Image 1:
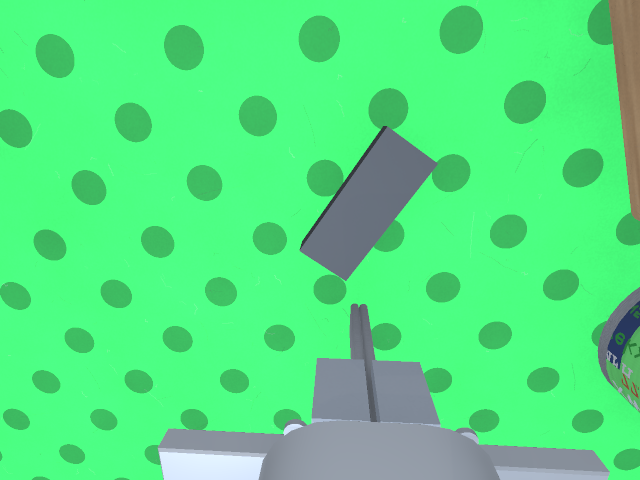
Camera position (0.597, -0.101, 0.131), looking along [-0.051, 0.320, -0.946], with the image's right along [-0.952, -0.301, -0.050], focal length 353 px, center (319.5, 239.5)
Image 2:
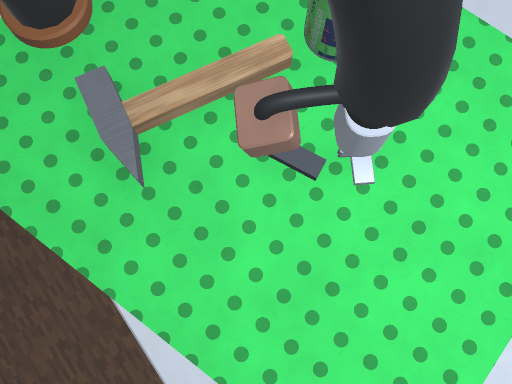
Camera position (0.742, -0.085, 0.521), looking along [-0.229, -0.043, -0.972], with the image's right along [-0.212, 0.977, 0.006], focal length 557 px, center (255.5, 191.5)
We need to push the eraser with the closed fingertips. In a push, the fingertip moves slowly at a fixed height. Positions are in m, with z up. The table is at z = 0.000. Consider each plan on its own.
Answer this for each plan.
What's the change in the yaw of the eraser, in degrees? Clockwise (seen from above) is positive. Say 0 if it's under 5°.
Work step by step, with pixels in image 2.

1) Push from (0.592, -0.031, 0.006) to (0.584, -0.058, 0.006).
Center of mass: (297, 157)
Path: (340, 180) to (315, 167)
The line of the push goes through the center of mass.
That leaves almost no lever to turn it.
Answer: 0

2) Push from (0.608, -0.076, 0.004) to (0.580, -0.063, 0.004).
Center of mass: (297, 157)
Path: (291, 186) to (309, 162)
Looking along the push, its line passes 0.012 m right of the center of mass.
Pushing on the right turns it counterclockwise.
Answer: -33

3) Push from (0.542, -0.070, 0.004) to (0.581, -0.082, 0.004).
Center of mass: (297, 157)
Path: (310, 124) to (291, 158)
Looking along the push, its line passes 0.005 m right of the center of mass.
Pushing on the right turns it counterclockwise.
Answer: -34

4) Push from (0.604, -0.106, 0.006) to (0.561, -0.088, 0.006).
Center of mass: (297, 157)
Path: (261, 176) to (289, 138)
Looking along the push, its line passes 0.018 m left of the center of mass.
Pushing on the left turns it clockwise.
Answer: 50

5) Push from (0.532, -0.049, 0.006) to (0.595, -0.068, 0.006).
Center of mass: (297, 157)
Path: (333, 119) to (302, 175)
Looking along the push, its line passes 0.013 m left of the center of mass.
Pushing on the left turns it clockwise.
Answer: 51

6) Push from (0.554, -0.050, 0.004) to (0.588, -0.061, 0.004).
Center of mass: (297, 157)
Path: (327, 140) to (311, 170)
Looking along the push, its line passes 0.018 m left of the center of mass.
Pushing on the left turns it clockwise.
Answer: 35
